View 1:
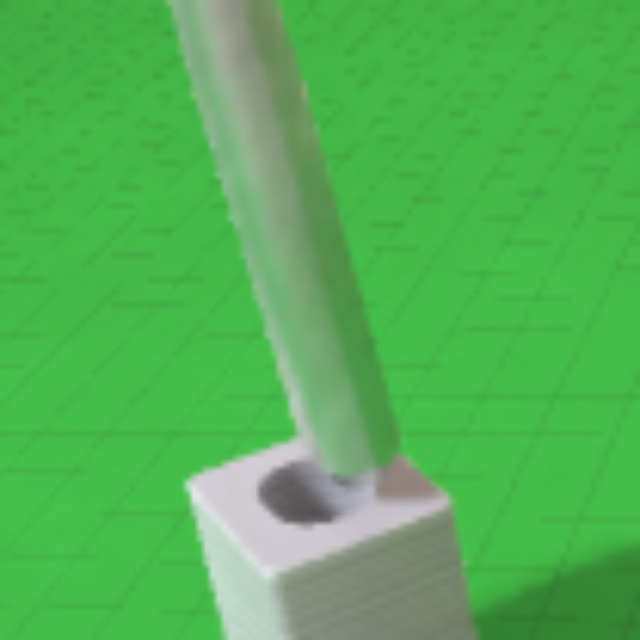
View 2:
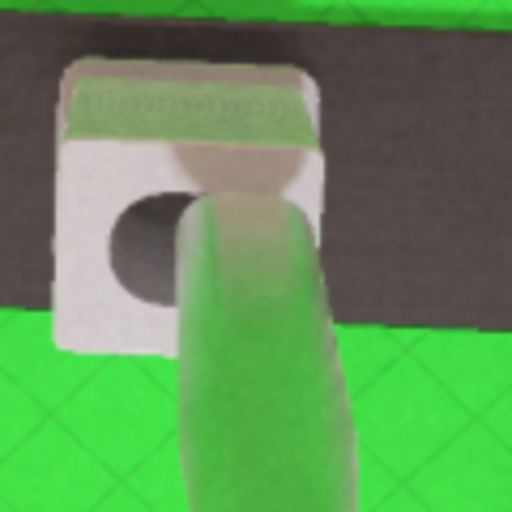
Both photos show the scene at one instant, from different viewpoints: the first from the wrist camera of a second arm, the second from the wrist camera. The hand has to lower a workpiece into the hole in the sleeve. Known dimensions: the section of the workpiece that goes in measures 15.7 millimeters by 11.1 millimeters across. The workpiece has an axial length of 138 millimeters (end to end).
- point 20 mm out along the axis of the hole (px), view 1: (286, 354)
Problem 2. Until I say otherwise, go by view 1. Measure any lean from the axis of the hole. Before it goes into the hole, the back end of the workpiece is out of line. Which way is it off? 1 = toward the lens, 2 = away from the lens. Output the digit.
1
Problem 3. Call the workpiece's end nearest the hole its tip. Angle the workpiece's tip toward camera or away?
toward
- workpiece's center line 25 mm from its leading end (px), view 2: (252, 310)
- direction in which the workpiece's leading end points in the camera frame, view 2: [0.04, -0.29, 0.95]
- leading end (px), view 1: (359, 470)
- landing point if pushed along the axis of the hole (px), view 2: (242, 217)
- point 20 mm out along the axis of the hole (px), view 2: (187, 303)
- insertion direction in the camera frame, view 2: [0.04, -0.22, 0.97]
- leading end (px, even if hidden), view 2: (243, 227)
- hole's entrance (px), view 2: (186, 250)
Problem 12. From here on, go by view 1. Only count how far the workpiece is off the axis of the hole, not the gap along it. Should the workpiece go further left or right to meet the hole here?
left
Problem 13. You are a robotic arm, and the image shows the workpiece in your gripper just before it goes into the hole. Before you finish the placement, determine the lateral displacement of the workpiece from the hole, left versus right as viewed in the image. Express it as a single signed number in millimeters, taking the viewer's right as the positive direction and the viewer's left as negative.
+6.1 mm
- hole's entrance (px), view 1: (315, 489)
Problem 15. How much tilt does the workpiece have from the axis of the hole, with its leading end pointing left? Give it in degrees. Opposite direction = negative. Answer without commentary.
-4
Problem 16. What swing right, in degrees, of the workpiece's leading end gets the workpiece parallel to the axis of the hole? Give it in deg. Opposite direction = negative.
-4
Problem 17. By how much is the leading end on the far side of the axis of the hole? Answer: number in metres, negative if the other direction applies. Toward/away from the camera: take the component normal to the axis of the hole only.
-0.0047
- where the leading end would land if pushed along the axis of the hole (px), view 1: (365, 497)
